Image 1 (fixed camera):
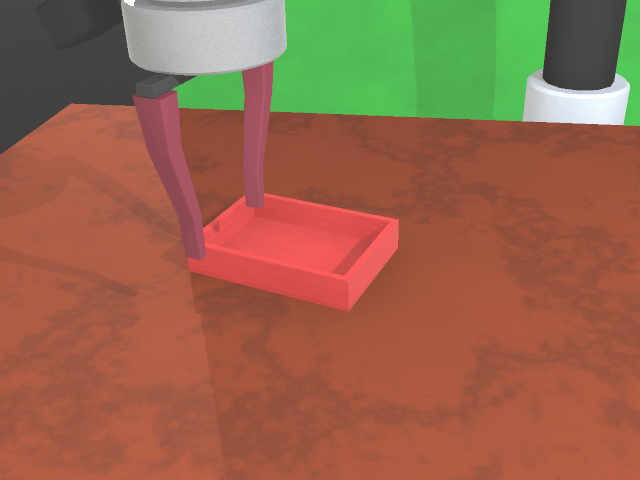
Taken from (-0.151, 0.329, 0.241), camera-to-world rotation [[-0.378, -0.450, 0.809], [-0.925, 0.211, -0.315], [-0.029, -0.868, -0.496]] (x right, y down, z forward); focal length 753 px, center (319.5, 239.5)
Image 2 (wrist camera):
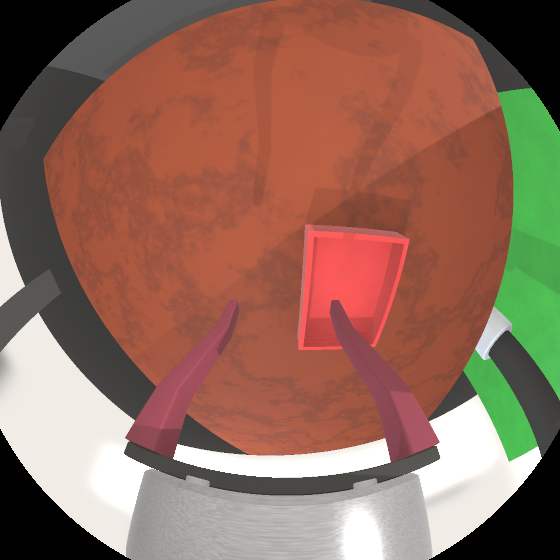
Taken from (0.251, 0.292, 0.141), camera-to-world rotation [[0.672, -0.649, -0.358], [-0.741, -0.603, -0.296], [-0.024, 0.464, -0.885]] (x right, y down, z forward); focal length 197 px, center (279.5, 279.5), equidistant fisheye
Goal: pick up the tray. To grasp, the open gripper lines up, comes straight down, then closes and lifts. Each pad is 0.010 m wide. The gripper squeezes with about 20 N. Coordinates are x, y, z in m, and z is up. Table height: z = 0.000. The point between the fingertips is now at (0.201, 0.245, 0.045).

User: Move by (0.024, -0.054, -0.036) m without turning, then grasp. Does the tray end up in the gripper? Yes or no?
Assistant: No
